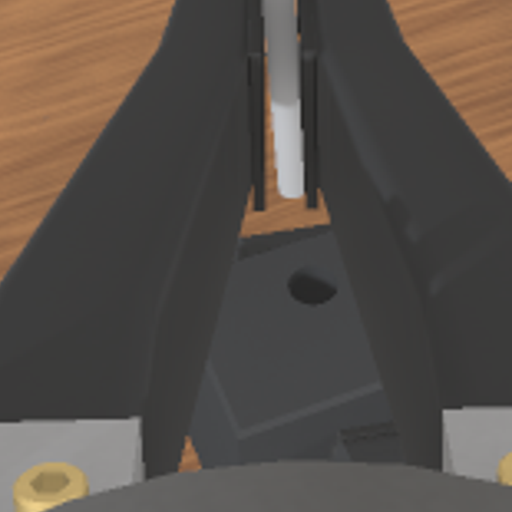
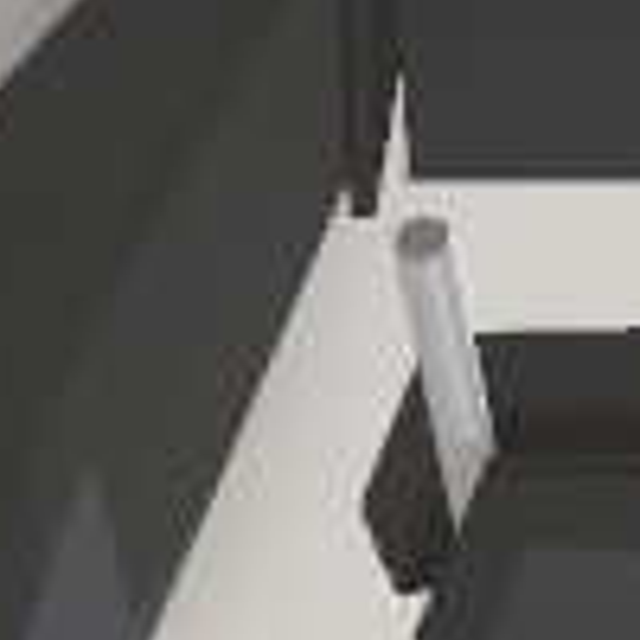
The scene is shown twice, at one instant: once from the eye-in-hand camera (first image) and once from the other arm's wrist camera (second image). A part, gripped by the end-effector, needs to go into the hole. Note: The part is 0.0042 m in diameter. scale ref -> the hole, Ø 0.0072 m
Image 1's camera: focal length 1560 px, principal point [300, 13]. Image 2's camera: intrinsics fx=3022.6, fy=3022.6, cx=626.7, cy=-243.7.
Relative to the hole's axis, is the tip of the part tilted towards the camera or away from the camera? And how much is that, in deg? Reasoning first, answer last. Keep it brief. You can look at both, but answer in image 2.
Tip at [422, 238]
20 mm back along its center line: [460, 423]
If it were straight, that would be at [432, 436]
The difference has a component of 10.9 px away from the camera
At about 10.26 px/mm, that's 10.9 / 10.26 = 1.1 mm
Its rear end leans asin(1.1 / 20) = 3° that way, so its tip points towards the camera
So: Towards, 3 deg
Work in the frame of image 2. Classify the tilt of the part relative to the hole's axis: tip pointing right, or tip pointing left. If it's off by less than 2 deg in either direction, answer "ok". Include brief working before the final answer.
Tip at [422, 238]
20 mm back along its center line: [460, 423]
If it were straight, that would be at [432, 436]
The difference has a component of 28.5 px right
At about 13.63 px/mm, that's 28.5 / 13.63 = 2.1 mm
Its rear end leans asin(2.1 / 20) = 6° that way, so its tip points left
So: Left
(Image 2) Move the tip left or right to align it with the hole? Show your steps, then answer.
Tip at [422, 238], hole at [550, 110]
Gap along the axis ≈ 11.1 mm
Pushed straight in, it lands at [415, 118]
Its miss has a component of 135.1 px left
Scale that way ≈ 14.81 px/mm
Offset = 135.1 / 14.81 = 9.1 mm
So: Right
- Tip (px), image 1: [292, 186]
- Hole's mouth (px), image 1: [313, 284]
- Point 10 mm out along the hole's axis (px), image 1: [311, 238]
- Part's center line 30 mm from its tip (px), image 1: [282, 47]
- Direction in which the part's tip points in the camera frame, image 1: [0.04, 0.68, 0.73]
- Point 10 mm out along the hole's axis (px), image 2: [552, 218]
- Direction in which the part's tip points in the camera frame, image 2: [-0.10, -0.78, -0.62]
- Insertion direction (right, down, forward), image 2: [0.00, -0.82, -0.57]
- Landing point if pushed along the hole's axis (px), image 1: [295, 238]
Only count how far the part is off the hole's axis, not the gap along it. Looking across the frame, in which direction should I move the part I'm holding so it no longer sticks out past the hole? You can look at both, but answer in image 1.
To the right.
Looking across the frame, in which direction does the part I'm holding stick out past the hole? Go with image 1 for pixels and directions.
To the left.
